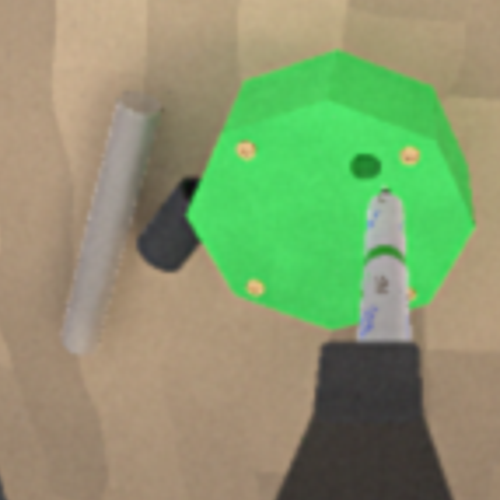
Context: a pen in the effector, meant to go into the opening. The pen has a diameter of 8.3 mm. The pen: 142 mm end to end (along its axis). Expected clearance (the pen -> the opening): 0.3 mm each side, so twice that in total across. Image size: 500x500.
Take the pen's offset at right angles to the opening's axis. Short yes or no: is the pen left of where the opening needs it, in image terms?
No

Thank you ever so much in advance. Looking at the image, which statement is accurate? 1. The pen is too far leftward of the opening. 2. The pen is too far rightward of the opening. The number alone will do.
2

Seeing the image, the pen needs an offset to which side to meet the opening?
The left

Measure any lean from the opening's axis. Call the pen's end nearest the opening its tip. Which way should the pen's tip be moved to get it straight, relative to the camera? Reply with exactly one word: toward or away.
toward
